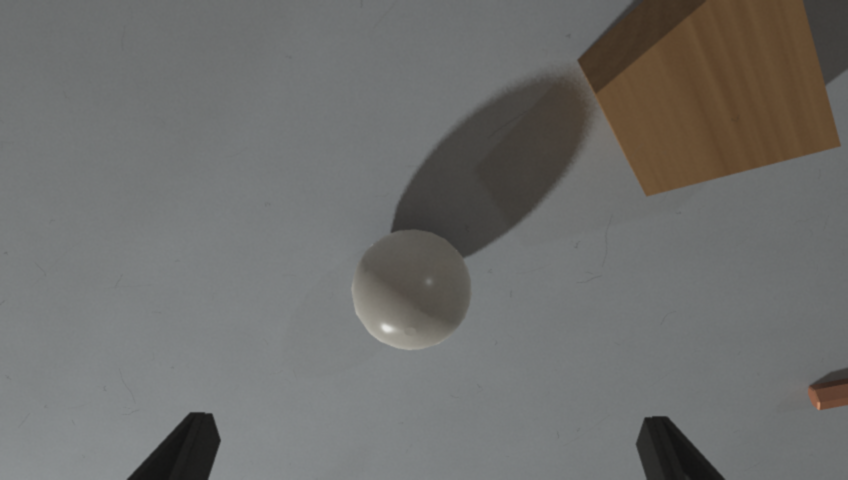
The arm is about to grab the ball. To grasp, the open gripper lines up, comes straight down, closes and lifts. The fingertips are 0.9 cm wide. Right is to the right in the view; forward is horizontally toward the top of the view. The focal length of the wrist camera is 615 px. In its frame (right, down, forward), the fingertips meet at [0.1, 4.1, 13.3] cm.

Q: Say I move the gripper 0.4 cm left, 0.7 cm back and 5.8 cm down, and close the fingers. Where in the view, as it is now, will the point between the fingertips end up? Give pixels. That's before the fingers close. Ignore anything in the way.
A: [414, 280]

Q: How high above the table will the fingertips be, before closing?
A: 0.4 cm

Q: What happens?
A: It's held firmly, and lifts cleanly.

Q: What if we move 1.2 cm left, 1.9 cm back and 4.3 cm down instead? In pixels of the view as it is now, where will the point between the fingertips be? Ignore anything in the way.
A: [385, 344]

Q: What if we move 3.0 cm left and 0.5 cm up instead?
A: [286, 444]

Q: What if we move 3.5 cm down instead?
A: [428, 317]

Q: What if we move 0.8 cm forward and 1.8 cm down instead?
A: [428, 342]
